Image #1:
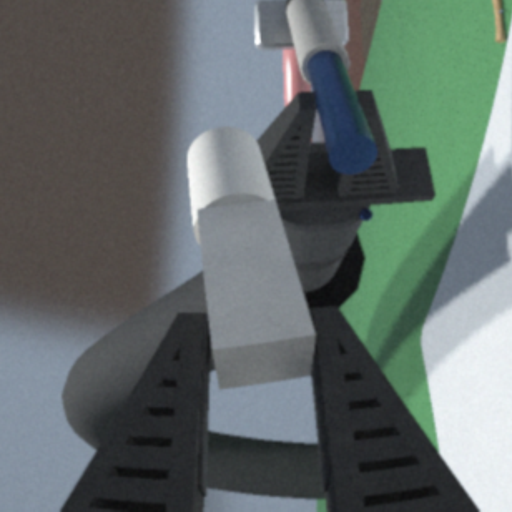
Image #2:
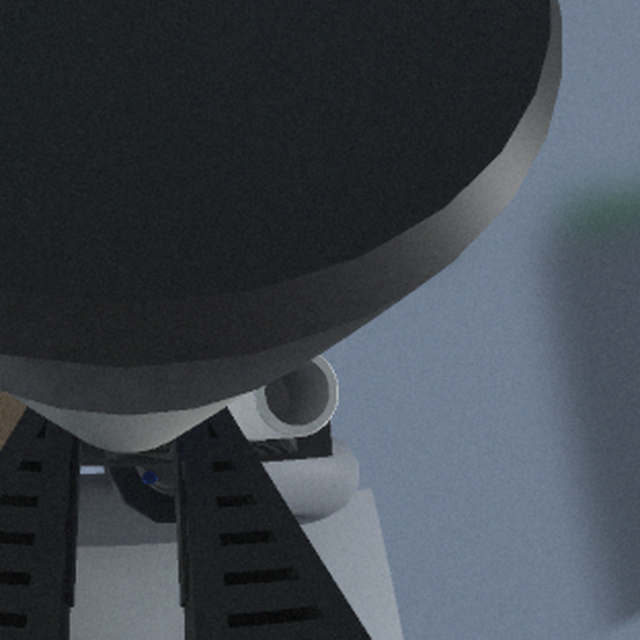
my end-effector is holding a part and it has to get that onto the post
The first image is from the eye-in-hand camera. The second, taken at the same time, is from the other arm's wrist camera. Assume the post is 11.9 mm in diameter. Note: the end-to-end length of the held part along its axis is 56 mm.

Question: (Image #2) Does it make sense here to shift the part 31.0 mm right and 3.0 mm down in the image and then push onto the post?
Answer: No. That move goes the wrong way. Swing the part's back end 8 degrees right, pivoting on its leading end. Shift the part 31.0 mm left and 3.0 mm down in the image. Then slide it straight on.
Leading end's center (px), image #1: (224, 157)
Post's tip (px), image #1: (353, 155)
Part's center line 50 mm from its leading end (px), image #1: (258, 333)
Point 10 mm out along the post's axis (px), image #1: (361, 181)
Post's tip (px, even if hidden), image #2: (127, 412)
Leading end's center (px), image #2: (297, 391)
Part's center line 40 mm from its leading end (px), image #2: (234, 406)
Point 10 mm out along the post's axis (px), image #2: (127, 416)
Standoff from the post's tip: 2.7 mm
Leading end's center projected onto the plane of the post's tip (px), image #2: (301, 389)
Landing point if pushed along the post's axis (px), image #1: (224, 150)
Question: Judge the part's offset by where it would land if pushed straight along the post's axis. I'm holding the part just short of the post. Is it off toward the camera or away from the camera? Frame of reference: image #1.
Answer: It's off toward the camera.
